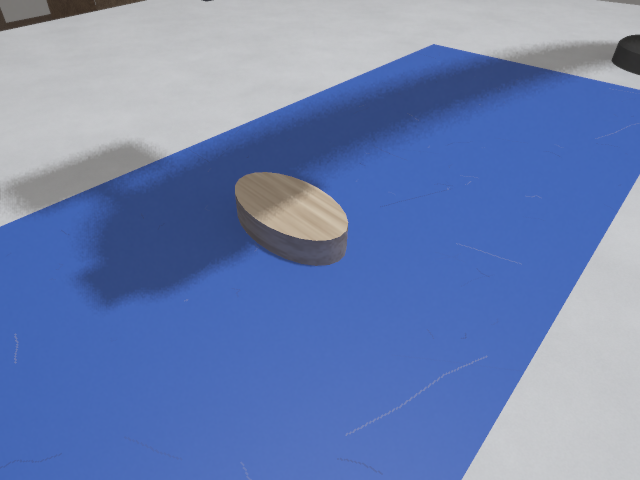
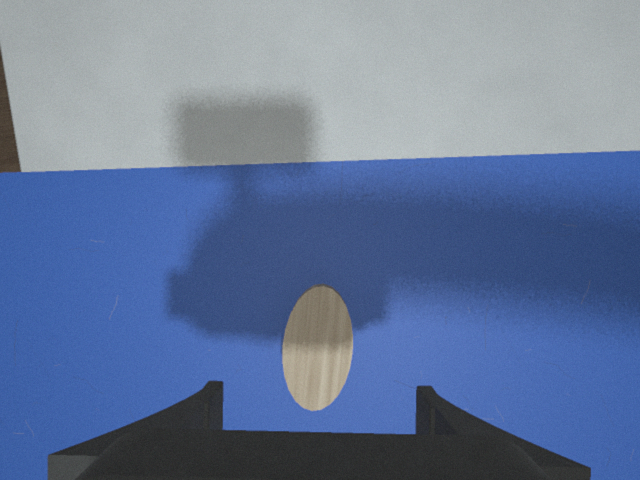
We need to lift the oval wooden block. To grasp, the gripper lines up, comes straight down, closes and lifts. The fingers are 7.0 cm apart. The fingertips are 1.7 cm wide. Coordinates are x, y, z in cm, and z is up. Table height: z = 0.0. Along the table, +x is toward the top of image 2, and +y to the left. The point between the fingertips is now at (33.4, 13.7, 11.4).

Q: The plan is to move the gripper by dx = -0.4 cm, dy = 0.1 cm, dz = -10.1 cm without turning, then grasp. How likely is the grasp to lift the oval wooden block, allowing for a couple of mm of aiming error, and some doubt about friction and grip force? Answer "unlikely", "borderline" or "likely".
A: borderline

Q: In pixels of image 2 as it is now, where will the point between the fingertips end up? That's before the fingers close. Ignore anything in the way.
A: (318, 348)

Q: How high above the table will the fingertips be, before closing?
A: 1.3 cm

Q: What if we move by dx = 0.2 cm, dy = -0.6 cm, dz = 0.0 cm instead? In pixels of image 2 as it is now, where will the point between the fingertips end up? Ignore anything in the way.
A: (334, 403)

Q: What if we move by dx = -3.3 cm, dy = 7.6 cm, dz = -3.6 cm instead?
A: (152, 450)

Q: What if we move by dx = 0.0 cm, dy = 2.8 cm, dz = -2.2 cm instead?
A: (253, 388)

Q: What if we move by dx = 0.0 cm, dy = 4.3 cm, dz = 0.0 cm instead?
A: (201, 409)
